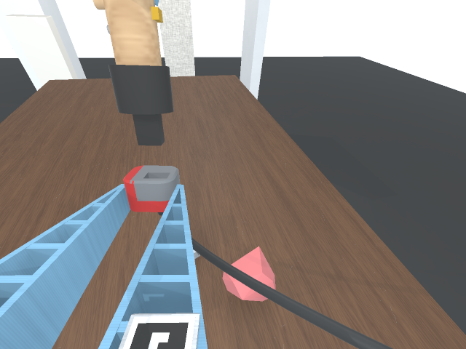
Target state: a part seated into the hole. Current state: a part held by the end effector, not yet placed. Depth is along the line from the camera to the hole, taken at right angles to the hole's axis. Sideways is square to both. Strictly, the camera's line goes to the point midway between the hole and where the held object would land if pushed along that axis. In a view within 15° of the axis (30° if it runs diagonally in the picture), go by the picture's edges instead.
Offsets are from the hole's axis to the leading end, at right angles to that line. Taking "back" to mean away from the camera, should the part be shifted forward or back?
forward

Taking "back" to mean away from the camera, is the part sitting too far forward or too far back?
too far back
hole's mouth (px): (157, 175)
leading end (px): (151, 143)
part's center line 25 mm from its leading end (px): (143, 92)
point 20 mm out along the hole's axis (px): (151, 140)
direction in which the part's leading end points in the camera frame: [-0.02, 0.90, 0.45]
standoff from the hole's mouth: 17.6 mm
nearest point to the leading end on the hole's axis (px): (152, 145)
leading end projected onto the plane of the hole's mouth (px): (156, 173)
